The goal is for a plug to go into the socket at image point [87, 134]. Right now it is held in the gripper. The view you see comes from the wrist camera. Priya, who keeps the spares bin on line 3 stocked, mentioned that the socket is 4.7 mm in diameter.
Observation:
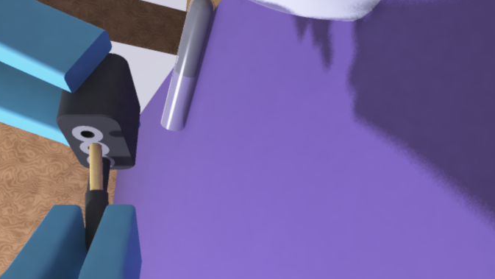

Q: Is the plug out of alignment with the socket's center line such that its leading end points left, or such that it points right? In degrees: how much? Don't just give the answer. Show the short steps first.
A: Leading end at [95, 144]
20 mm back along its center line: [96, 200]
If it were straight, that would be at [87, 199]
The difference has a component of 9.2 px right
At about 3.35 px/mm, that's 9.2 / 3.35 = 2.7 mm
Its rear end leans asin(2.7 / 20) = 8° that way, so its leading end points left
So: left, 8°
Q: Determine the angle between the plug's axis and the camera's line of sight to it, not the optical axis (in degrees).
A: 59°
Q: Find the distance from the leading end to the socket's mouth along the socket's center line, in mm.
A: 4.2 mm
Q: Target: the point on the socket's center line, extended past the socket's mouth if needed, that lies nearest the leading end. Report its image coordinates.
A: [85, 144]
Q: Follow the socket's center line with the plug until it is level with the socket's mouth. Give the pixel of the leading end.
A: [97, 134]
